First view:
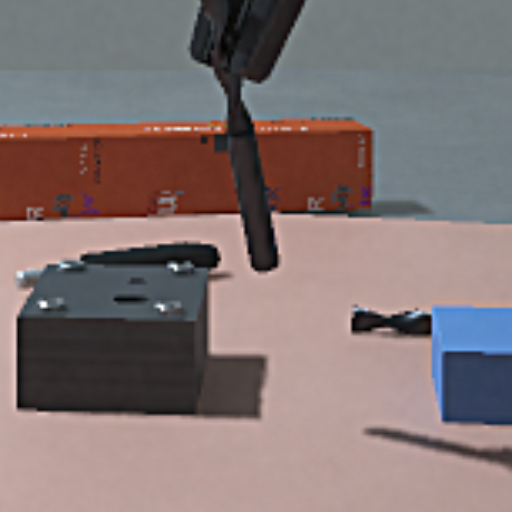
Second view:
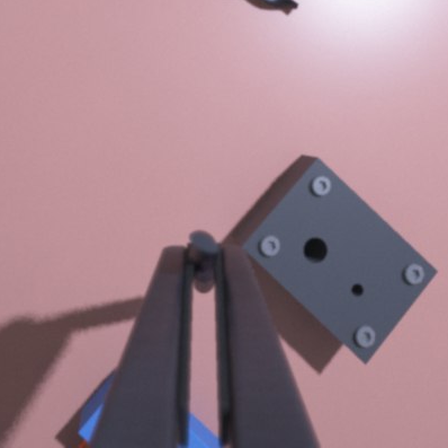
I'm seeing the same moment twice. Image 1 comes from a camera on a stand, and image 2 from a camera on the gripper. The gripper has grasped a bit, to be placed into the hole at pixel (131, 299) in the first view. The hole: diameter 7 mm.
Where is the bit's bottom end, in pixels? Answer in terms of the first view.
(265, 266)
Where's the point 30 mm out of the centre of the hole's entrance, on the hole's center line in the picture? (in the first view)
(133, 140)
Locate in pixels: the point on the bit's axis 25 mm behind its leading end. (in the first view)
(242, 142)
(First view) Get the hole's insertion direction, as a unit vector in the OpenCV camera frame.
[-0.01, 1.00, 0.00]
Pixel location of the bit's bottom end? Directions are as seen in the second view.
(203, 282)
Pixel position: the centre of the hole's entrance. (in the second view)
(315, 250)
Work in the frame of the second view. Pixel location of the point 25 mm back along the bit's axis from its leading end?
(203, 270)
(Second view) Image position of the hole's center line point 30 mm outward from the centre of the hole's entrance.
(354, 277)
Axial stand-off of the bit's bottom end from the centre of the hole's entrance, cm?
1.11 cm
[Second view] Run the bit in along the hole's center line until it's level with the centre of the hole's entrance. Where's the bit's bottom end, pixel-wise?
(199, 271)
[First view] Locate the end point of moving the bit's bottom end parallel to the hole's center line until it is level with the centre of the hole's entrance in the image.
(265, 328)
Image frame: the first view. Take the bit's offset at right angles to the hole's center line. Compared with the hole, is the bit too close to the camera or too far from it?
Too close
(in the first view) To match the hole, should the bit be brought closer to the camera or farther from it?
Farther
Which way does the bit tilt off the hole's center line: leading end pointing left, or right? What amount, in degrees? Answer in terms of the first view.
11 deg right
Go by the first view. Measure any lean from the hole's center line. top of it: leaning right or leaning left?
left
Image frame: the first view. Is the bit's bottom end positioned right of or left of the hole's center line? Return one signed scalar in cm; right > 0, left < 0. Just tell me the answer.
2.47
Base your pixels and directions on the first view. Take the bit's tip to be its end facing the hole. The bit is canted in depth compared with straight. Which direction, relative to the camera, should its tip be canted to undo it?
Toward the camera
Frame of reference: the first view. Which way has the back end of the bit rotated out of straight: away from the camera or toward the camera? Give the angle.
Toward the camera, 18°
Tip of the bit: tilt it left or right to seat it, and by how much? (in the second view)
Left by 6°
